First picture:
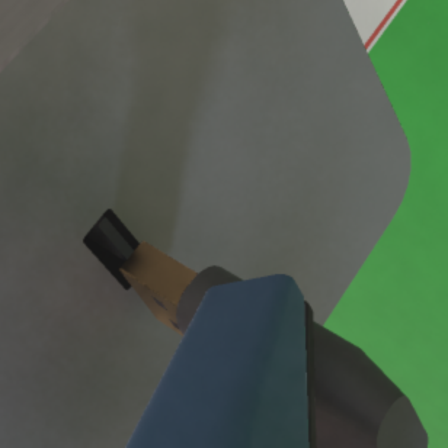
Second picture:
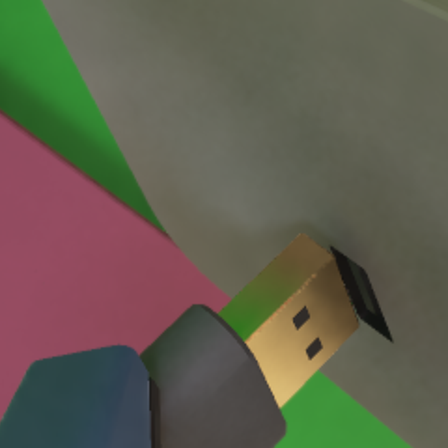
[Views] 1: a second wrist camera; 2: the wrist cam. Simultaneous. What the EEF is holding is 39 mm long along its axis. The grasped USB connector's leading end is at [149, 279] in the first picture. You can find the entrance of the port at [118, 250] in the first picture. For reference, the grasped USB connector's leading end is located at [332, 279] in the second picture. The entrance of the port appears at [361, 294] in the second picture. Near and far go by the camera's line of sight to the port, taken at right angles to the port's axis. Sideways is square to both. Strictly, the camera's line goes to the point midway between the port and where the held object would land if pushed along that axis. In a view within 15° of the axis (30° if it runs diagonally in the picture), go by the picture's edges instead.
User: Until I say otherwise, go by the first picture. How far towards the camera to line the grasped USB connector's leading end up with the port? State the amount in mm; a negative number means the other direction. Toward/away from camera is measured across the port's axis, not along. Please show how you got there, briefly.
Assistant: The first picture: tip at [149, 279], port at [118, 250]
The second picture: tip at [332, 279], port at [361, 294]
Let g be the gap along the axis, d the offset away from the first picture's camera, and s the offset downward in the first picture
s ≈ 1.0 mm
In the first picture it looks 5.3 mm out along the axis: 0.75 g + 0.66 d = 5.3
In the second picture it looks 1.0 mm out along the axis: 0.96 g - 0.2 d - 0.2 s = 1.0
Solving: g = 2.4 mm, d = 5.3 mm
=> 5.3
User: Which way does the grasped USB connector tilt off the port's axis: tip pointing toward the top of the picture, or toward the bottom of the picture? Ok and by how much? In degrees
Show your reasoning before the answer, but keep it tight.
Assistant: Tip at [149, 279]
30 mm back along its center line: [334, 397]
If it were straight, that would be at [334, 397]
The difference has a component of 0.0 px toward the top of the picture
At about 10.03 px/mm, that's 0.0 / 10.03 = 0.0 mm
Its rear end leans asin(0.0 / 30) = 0° that way
=> 0°
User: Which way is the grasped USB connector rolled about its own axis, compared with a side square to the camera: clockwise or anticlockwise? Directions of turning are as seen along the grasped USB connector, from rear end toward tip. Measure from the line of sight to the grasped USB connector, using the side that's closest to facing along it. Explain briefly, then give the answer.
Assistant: Across its tip, its midline runs from [137, 294] to [161, 265]
Square to the camera, that would run from [139, 296] to [159, 263]
So it's rolled about 13° clockwise
=> Clockwise
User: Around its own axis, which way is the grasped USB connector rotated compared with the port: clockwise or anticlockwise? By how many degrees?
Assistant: 3° clockwise
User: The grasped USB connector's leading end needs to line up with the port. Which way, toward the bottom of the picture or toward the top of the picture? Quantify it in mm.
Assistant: 1.0 mm up
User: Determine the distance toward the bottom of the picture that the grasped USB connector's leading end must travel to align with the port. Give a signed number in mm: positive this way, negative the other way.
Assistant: -1.0
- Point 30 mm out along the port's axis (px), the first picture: [300, 364]
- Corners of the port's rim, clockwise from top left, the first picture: [109, 206], [152, 259], [127, 292], [81, 240]
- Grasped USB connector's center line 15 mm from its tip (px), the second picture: [221, 389]
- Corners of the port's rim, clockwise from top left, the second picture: [328, 243], [365, 269], [394, 344], [358, 317]
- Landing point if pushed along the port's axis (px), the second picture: [348, 262]
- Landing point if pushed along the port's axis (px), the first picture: [137, 272]
